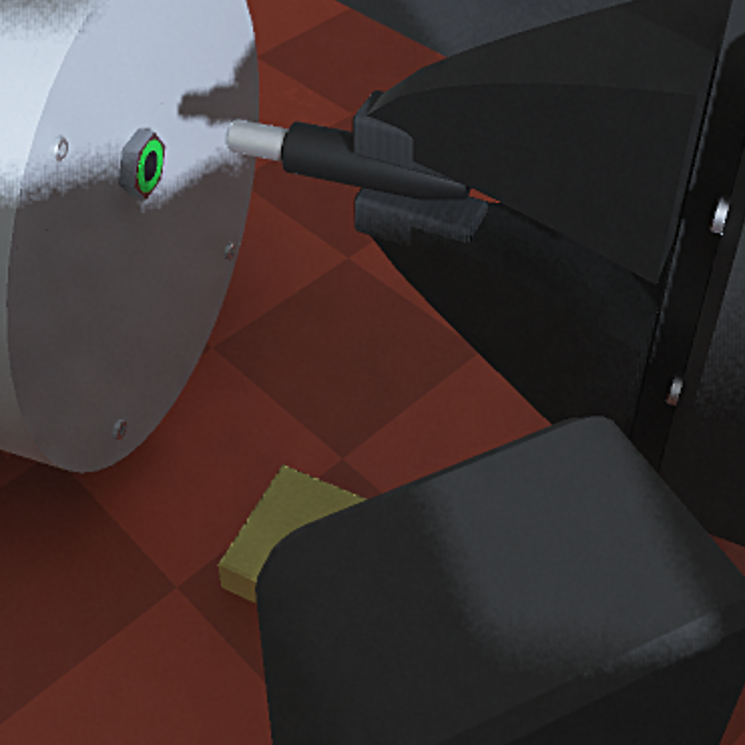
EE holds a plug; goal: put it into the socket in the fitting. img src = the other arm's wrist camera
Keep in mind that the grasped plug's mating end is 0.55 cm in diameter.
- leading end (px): (230, 134)
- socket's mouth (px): (150, 166)
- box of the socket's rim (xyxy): [143, 150, 157, 181]
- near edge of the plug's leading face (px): (226, 133)
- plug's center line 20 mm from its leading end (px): (343, 157)
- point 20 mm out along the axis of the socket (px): (248, 186)
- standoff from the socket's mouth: 21.3 mm
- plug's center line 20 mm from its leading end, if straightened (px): (343, 157)
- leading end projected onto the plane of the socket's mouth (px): (117, 112)
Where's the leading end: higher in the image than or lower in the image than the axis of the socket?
higher
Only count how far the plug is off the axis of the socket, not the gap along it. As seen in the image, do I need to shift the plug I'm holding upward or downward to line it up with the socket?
downward
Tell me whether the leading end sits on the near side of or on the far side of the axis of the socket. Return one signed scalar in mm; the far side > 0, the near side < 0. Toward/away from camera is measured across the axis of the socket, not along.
-17.8
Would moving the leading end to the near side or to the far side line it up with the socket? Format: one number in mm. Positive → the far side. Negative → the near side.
17.8
